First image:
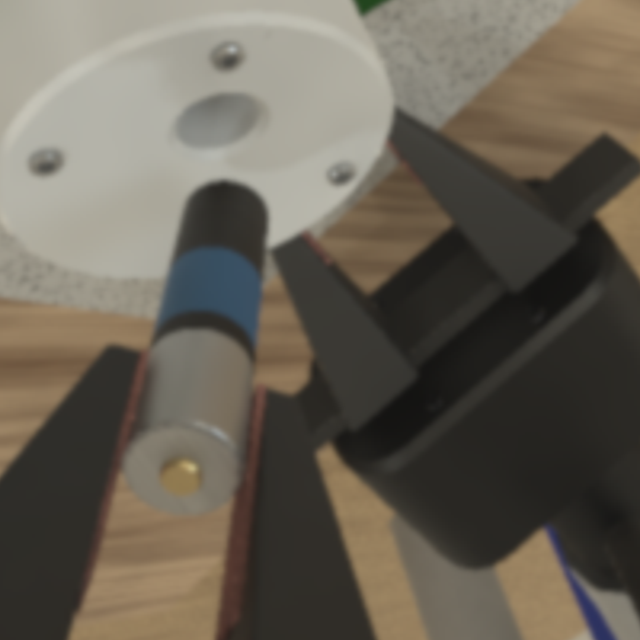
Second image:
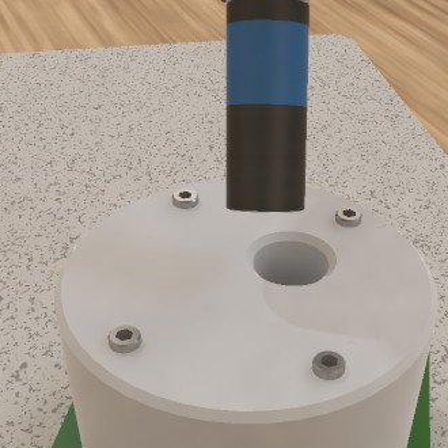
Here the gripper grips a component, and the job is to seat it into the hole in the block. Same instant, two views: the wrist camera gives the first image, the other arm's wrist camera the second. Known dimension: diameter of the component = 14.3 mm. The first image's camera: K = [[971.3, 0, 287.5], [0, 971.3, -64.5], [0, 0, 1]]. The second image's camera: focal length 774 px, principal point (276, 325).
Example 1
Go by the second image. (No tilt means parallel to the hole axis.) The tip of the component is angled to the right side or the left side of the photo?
It is angled to the right side.
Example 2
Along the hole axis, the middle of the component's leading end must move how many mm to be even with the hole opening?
13.2 mm
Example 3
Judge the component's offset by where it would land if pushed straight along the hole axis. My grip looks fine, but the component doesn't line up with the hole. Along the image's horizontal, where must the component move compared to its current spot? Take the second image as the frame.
To the right of it.
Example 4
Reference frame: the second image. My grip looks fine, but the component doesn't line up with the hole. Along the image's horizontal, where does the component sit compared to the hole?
To the left of it.
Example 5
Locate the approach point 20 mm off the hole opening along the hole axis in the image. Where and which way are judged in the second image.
(296, 167)
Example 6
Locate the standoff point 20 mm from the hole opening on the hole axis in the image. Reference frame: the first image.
(249, 227)
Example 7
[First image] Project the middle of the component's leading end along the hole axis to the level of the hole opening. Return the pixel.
(208, 152)
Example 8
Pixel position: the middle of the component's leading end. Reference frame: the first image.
(226, 216)
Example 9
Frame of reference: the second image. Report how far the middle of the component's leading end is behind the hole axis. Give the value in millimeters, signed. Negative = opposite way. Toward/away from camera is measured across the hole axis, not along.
-3.8
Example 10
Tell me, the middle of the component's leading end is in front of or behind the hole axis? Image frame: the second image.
in front
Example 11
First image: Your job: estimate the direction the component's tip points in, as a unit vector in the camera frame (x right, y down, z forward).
[0.04, -0.32, 0.95]
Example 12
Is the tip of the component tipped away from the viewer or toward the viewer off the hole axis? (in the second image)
toward
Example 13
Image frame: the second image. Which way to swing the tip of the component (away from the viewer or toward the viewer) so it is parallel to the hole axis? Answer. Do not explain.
away
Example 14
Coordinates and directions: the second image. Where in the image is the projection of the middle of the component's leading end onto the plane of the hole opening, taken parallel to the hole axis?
(263, 267)
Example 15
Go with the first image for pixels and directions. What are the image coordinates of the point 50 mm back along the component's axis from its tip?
(181, 471)
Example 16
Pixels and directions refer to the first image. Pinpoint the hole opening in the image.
(219, 127)
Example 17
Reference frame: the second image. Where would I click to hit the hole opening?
(291, 257)
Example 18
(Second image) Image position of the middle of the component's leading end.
(265, 210)
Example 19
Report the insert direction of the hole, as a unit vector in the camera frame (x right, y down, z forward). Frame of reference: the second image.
[-0.04, 0.75, 0.67]
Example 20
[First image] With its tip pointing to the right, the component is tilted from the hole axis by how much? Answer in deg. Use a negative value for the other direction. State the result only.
14.4
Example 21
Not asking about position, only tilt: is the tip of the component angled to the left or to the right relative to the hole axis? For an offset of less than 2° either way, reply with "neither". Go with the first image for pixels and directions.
right
